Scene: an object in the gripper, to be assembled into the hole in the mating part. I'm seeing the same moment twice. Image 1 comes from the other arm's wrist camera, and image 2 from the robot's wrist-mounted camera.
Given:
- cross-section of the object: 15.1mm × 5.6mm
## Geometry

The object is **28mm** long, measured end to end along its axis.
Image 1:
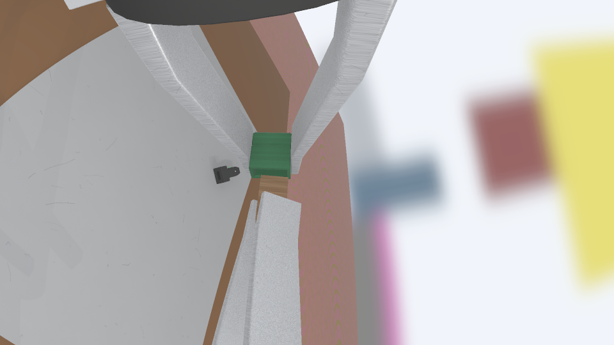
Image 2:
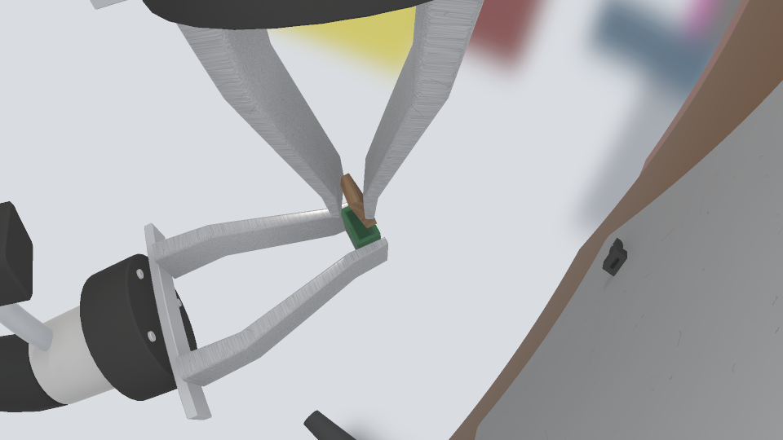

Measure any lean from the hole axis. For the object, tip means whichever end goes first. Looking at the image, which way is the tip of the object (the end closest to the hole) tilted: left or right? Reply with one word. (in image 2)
right
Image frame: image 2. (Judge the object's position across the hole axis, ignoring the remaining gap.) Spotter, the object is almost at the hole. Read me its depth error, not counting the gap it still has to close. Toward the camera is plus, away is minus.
-3.3 mm
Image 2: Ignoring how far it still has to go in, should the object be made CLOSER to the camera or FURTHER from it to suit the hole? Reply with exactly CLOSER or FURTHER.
CLOSER
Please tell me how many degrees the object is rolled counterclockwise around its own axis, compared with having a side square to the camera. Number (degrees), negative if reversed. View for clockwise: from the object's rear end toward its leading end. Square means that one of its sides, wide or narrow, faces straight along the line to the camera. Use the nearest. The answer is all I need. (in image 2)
-12
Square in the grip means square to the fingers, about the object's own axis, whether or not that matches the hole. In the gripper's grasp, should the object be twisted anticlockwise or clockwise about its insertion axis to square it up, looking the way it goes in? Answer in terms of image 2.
Clockwise
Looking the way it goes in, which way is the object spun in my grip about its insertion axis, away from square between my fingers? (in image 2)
Counterclockwise
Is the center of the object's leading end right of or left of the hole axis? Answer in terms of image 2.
right
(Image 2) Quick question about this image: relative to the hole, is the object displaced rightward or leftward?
It's displaced rightward.
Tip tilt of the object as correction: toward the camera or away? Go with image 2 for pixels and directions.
As correction, the tip should be tilted 4° toward the camera.
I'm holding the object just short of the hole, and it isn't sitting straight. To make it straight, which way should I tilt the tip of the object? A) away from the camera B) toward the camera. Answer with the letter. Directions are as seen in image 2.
B
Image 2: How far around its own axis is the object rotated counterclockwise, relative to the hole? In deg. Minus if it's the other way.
-5
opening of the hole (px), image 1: (270, 173)
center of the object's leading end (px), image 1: (274, 179)
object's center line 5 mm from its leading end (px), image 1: (273, 186)
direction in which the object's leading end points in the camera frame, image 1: [0.01, -0.76, 0.65]
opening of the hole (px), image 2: (359, 221)
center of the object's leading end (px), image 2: (366, 213)
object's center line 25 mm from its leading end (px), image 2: (350, 191)
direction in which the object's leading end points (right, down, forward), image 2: [0.23, 0.37, 0.90]
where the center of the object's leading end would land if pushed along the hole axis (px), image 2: (366, 214)
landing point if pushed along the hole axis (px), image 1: (274, 177)
